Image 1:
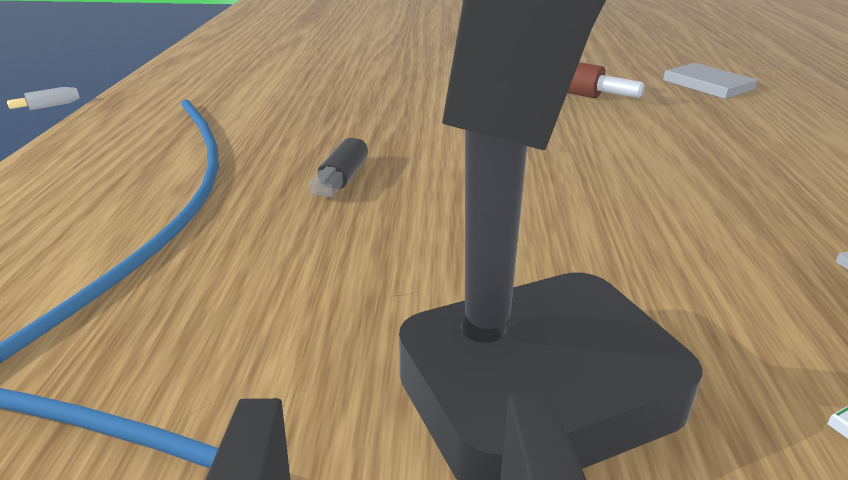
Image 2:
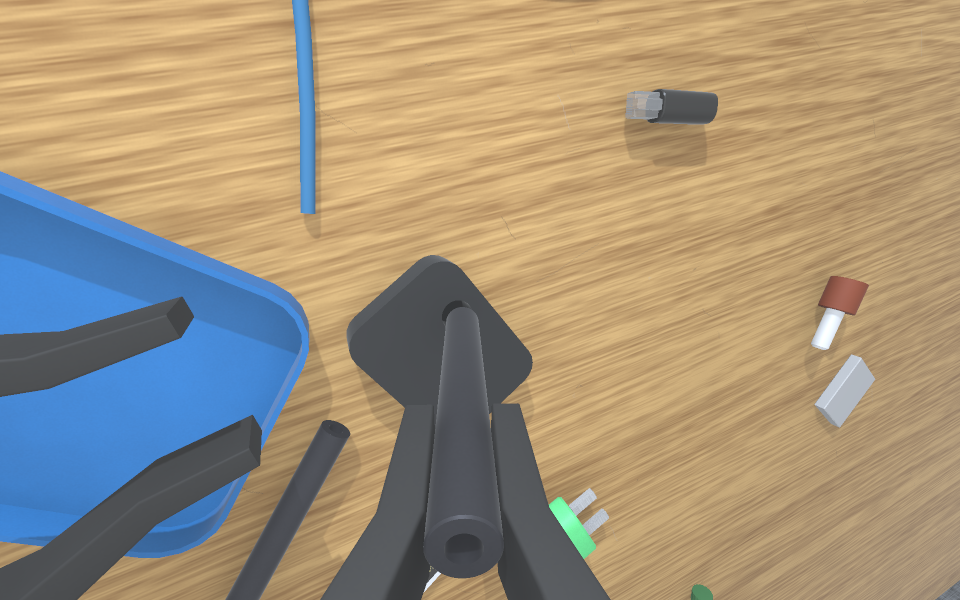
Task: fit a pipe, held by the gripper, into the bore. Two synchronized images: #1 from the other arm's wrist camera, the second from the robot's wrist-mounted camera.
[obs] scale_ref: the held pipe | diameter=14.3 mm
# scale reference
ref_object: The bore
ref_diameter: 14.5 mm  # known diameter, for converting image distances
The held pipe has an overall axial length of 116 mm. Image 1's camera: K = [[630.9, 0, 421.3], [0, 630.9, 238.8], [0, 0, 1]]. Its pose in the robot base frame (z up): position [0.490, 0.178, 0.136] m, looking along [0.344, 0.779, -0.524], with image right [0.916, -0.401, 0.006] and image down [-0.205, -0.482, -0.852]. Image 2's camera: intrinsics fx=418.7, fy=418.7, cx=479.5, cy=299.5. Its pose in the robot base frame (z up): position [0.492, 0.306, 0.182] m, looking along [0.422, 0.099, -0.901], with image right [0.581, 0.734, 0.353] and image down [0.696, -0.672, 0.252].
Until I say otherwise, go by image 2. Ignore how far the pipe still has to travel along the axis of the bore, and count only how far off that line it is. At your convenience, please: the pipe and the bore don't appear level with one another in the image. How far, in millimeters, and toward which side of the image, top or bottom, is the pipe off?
Toward the bottom, 0.9 mm
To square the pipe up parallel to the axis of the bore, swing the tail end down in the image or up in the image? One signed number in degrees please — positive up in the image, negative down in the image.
1.3
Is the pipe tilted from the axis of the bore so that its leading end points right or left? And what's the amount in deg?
18.2° right
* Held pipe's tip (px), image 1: (487, 309)
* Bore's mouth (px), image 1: (483, 327)
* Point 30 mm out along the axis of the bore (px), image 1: (489, 247)
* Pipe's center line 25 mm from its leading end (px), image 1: (490, 259)
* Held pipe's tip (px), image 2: (462, 322)
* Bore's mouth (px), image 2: (457, 315)
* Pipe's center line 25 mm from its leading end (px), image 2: (462, 344)
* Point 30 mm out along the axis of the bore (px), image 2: (480, 337)
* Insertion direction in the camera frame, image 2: [-0.35, -0.25, 0.90]
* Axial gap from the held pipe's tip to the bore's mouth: 7.3 mm
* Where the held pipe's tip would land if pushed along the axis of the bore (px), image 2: (457, 317)
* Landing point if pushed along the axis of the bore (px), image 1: (486, 328)
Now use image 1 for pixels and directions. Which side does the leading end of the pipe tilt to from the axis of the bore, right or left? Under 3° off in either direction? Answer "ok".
ok
